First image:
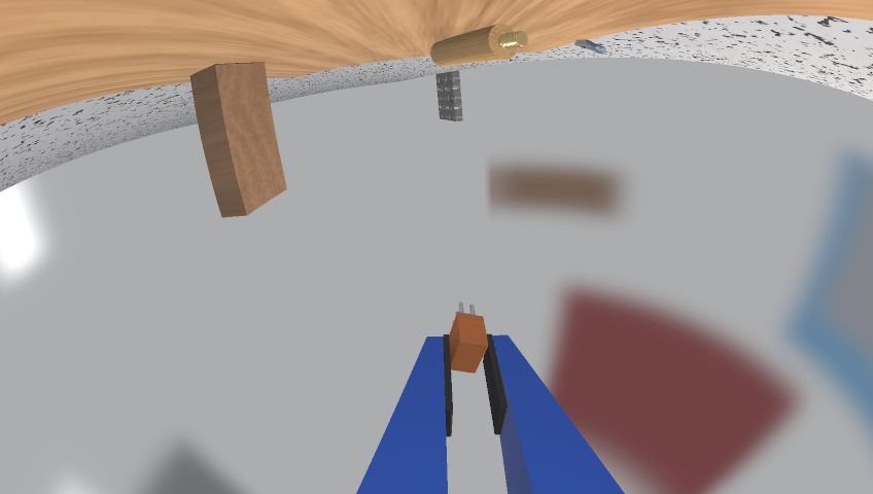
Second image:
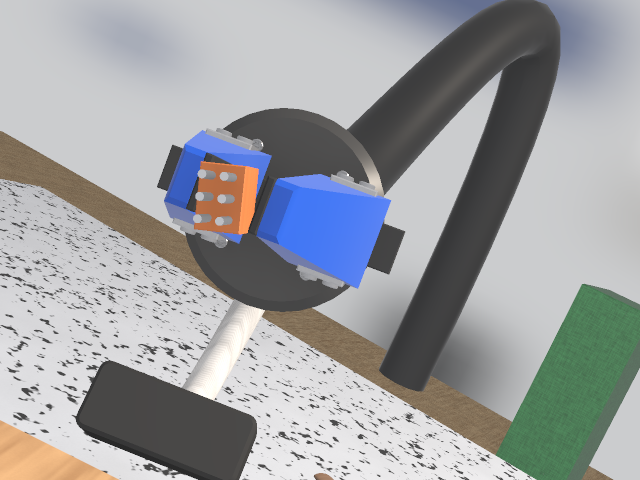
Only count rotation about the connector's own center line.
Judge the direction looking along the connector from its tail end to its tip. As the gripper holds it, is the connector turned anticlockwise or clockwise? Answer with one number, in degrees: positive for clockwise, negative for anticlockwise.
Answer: +14

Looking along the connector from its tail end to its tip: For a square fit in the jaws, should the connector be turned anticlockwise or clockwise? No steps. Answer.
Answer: anticlockwise

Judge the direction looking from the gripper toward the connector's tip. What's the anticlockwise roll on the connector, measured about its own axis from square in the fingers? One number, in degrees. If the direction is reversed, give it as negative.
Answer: -14

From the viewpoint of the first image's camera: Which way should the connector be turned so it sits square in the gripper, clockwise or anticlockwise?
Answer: anticlockwise
